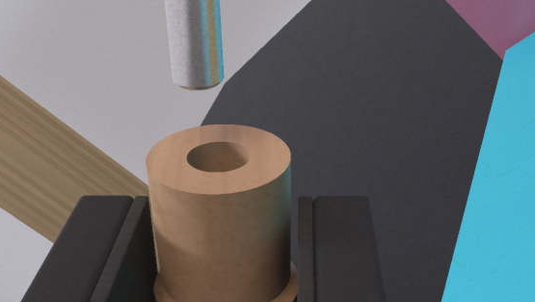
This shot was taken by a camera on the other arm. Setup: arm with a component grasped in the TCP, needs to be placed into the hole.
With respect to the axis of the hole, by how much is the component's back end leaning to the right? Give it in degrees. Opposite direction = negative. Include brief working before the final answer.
Leading end at [198, 83]
10 mm back along its center line: [192, 9]
If it were straight, that would be at [192, 10]
The difference has a component of 0.0 px to the right
At about 7.65 px/mm, that's 0.0 / 7.65 = 0.0 mm
Its back end leans asin(0.0 / 10) = 0° that way
=> 0
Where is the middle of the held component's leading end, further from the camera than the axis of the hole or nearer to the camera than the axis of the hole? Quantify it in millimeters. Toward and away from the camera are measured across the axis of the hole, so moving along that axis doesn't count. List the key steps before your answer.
Leading end at [198, 83], hole at [218, 156]
Gap along the axis ≈ 11.2 mm
Pushed straight in, it lands at [204, 154]
Its miss has a component of 2.6 px further from the camera
Scale that way ≈ 3.21 px/mm
Offset = 2.6 / 3.21 = 0.8 mm
=> 0.8 mm further
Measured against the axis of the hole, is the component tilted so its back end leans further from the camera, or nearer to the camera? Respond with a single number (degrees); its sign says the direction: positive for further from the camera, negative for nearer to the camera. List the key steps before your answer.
If it were straight, the component would be seen about 67° from end-on
It's seen about 70° from end-on
Its back end leans 70 - 67 = 3° further from the camera, so its leading end points nearer to the camera
=> 3
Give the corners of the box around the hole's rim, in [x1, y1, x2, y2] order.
[186, 141, 250, 172]
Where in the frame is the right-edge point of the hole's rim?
[250, 154]
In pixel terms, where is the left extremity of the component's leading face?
[178, 84]
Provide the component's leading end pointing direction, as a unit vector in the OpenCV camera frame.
[0.01, 0.82, 0.57]
